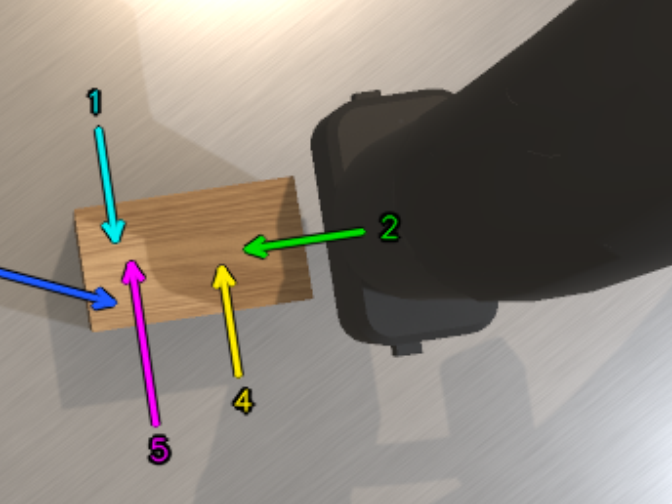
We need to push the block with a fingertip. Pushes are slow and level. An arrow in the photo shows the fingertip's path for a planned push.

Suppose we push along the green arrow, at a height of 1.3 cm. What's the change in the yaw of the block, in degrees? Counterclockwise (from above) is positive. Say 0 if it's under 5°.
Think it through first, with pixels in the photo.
The push goes from (362, 231) to (247, 249).
In the photo, it goes mostly left.
The center of mass is at (185, 257). Projected to the push's height, it's at (181, 258).
The push's line passes through the center of mass.
Pushing left, through the center of mass, slides it with almost no turn.
Answer: 0
